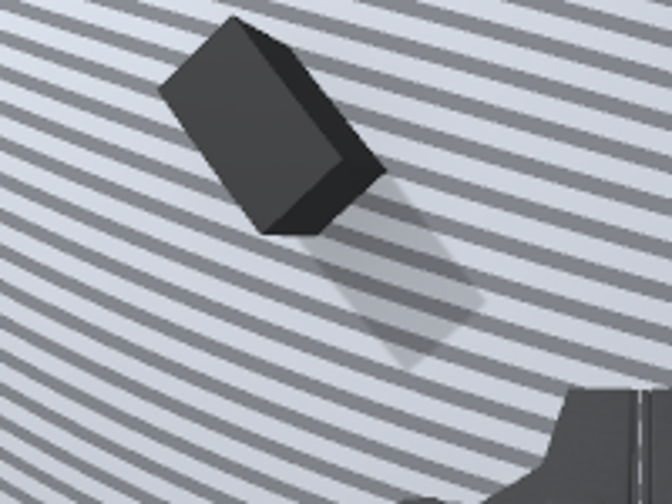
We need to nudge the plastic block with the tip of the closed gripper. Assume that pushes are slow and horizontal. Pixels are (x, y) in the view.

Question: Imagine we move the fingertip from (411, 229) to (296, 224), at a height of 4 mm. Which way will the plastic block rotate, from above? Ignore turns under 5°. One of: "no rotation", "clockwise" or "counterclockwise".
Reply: clockwise
